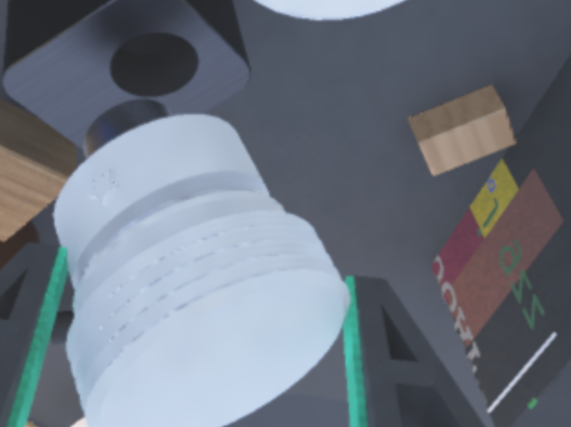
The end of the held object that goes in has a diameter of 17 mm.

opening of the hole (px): (154, 65)
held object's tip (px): (127, 131)
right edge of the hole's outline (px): (198, 60)
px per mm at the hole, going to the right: 5.2
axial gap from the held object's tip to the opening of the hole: 13.7 mm
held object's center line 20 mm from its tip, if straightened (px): (136, 225)
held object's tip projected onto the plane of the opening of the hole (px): (122, 77)

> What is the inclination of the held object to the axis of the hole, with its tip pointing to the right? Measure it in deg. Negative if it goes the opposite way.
-14

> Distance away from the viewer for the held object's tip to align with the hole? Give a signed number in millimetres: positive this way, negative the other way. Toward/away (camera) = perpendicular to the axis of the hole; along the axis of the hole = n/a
-2.0

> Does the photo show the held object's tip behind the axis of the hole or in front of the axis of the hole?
behind

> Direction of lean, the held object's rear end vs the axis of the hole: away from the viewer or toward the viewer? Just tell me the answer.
away

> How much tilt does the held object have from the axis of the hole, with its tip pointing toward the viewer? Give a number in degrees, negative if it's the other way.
3

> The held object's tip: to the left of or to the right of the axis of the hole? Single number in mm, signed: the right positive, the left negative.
-6.3
